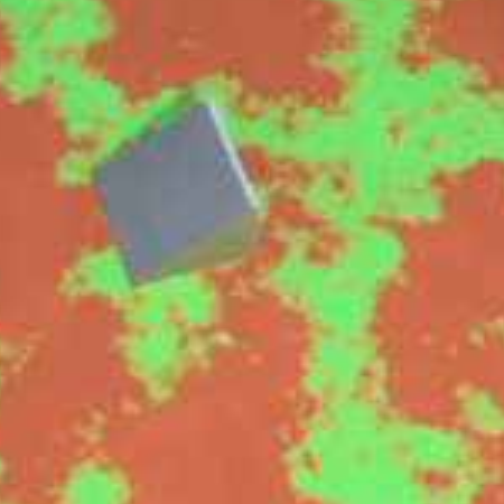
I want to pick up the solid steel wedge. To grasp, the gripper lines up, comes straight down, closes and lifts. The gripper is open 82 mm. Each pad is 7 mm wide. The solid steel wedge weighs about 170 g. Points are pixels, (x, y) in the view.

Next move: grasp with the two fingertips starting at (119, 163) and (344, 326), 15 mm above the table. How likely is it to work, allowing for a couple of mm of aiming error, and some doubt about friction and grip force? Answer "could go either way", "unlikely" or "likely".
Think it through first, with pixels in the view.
Way in: clear.
The fingers overlap it by 5 mm from their tips.
They meet a corner or a slope.
That's too steep for friction to hold.
Answer: unlikely
